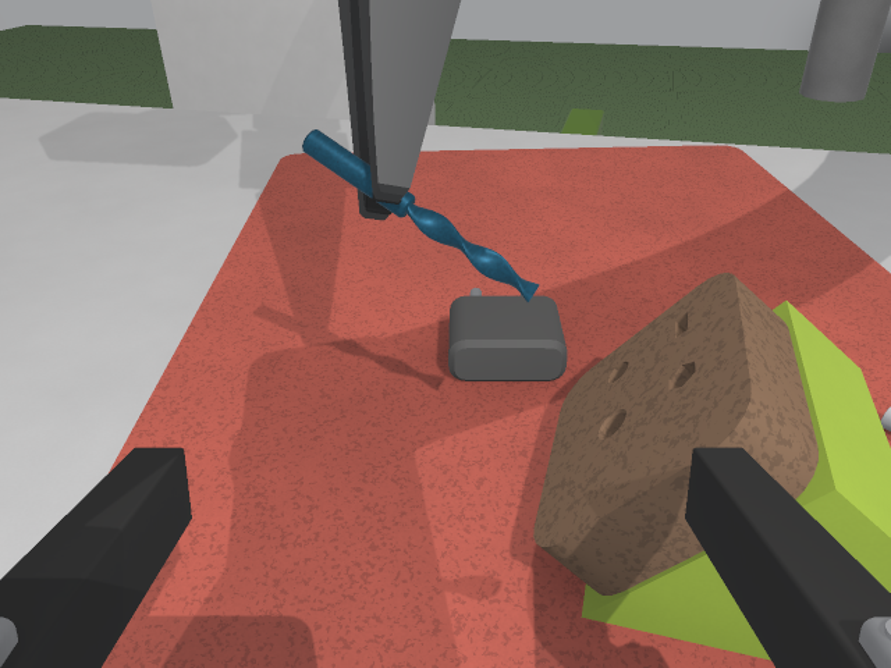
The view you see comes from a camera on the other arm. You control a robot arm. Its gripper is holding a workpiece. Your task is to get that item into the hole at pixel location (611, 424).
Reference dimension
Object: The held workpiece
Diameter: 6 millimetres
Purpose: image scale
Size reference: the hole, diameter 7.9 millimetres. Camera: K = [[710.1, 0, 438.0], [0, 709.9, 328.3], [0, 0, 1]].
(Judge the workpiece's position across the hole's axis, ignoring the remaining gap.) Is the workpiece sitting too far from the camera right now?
No
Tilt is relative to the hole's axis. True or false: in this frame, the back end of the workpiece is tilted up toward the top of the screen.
False
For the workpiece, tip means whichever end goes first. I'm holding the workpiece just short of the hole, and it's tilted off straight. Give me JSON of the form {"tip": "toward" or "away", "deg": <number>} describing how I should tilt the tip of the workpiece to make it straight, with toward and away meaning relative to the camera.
{"tip": "away", "deg": 9}
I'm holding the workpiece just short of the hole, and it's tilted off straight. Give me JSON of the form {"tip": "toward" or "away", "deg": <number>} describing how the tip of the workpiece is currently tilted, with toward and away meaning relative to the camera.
{"tip": "toward", "deg": 9}
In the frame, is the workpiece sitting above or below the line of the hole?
Above
